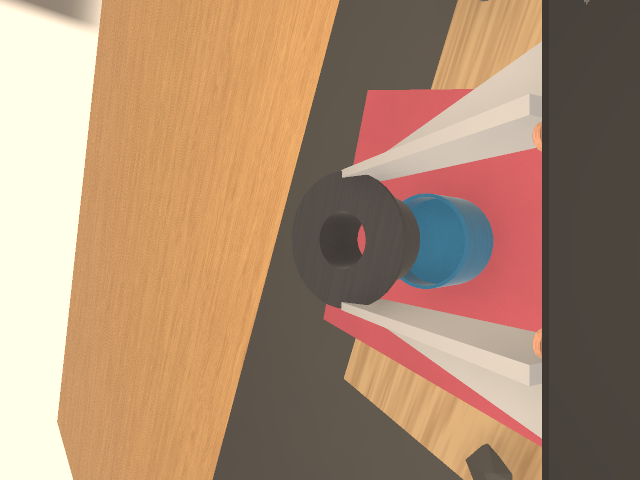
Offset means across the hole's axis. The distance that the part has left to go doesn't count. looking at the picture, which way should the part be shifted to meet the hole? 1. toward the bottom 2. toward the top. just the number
1
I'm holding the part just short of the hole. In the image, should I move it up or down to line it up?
down
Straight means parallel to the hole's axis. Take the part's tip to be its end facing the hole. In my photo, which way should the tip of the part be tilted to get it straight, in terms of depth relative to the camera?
Toward the camera
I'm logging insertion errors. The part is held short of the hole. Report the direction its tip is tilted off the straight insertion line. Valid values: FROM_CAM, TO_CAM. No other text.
FROM_CAM
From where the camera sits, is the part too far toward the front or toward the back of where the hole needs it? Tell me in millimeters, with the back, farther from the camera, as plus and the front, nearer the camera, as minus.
+7.4 mm
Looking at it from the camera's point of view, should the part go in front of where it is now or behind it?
front
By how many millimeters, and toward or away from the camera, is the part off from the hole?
7.4 mm away from the camera.
